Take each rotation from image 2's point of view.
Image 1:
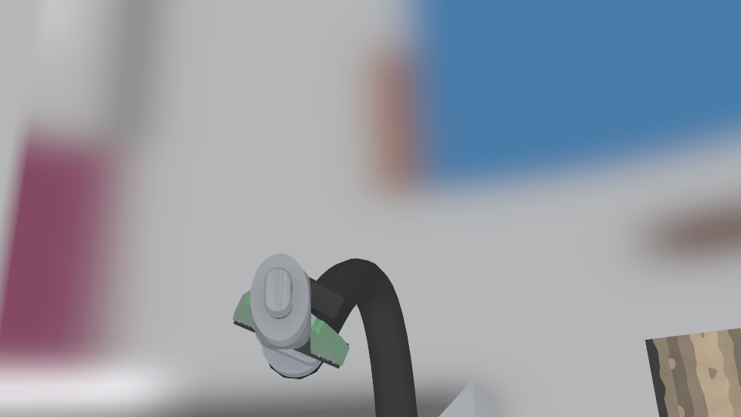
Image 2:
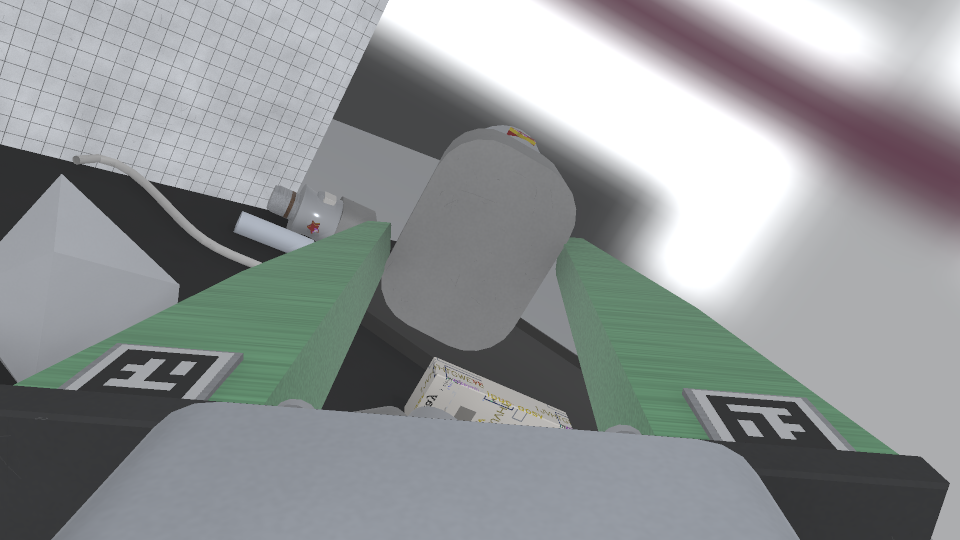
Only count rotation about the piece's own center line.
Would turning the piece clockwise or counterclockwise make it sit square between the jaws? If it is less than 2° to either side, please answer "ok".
counterclockwise

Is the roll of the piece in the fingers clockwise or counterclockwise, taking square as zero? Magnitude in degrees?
25° clockwise

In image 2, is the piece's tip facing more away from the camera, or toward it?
away
